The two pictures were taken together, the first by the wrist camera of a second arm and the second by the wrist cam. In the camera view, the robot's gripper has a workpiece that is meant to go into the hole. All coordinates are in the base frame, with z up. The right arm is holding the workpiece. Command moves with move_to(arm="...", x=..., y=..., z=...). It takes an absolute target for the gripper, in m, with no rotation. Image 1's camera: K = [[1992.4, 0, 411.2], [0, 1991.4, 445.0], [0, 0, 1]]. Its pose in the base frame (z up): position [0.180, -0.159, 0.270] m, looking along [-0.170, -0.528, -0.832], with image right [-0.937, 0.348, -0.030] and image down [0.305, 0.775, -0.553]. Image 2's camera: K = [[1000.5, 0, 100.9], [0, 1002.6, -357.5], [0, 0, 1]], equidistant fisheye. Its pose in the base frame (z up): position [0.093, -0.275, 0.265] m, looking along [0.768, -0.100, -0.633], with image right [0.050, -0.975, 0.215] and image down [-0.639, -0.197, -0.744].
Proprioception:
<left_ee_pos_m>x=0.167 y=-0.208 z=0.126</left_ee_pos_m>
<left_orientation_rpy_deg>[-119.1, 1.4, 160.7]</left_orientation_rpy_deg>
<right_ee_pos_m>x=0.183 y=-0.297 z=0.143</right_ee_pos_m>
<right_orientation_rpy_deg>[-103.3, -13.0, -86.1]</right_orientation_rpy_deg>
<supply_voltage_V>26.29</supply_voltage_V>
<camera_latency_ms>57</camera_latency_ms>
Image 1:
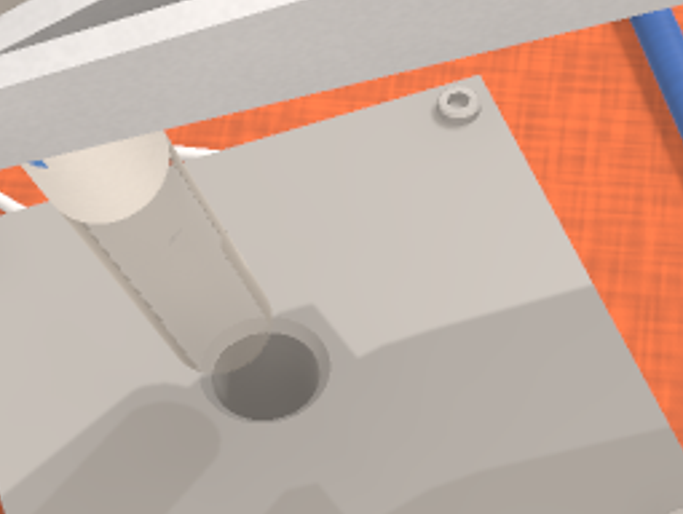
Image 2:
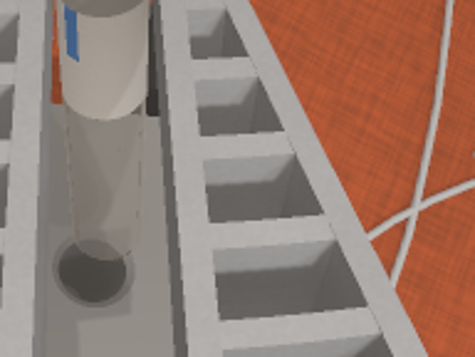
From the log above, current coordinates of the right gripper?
x=0.183 y=-0.297 z=0.143
